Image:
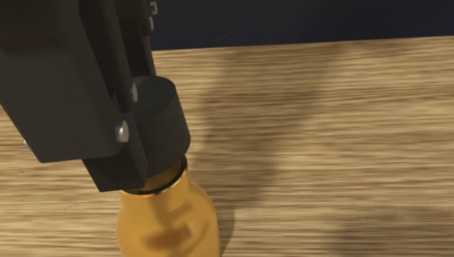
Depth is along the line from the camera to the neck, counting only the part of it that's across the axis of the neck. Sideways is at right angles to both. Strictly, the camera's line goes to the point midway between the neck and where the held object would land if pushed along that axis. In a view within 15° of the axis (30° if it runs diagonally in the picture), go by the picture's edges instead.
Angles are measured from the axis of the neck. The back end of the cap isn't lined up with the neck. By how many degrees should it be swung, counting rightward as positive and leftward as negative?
+5°
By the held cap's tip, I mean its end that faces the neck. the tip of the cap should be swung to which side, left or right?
left
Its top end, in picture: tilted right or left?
left
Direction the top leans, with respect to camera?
Away from the camera.
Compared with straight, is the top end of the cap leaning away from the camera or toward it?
Away
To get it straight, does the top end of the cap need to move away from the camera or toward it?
Toward
